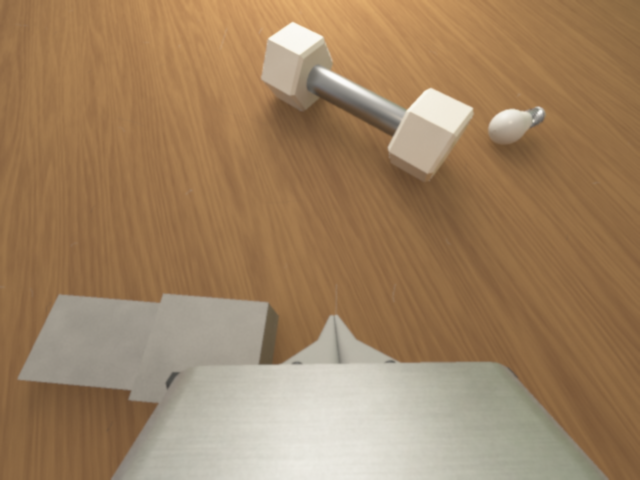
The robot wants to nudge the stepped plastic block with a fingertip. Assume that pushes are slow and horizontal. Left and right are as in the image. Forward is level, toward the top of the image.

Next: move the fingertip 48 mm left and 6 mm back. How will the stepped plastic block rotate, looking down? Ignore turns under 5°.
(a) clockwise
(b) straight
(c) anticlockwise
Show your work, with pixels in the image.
The push goes from [333, 322] to [247, 333].
In the image, it goes mostly left.
The center of mass is at [185, 347]. Projected to the push's height, it's at [169, 345].
The push's line passes through the center of mass.
Pushing left, through the center of mass, slides it with almost no turn.
Answer: b

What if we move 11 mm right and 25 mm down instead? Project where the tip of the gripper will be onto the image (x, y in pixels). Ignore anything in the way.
[348, 327]

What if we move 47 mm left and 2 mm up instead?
[249, 321]

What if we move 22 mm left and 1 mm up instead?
[294, 321]

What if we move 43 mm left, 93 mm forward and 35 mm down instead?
[276, 211]

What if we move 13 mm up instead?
[335, 318]

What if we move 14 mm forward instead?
[333, 298]
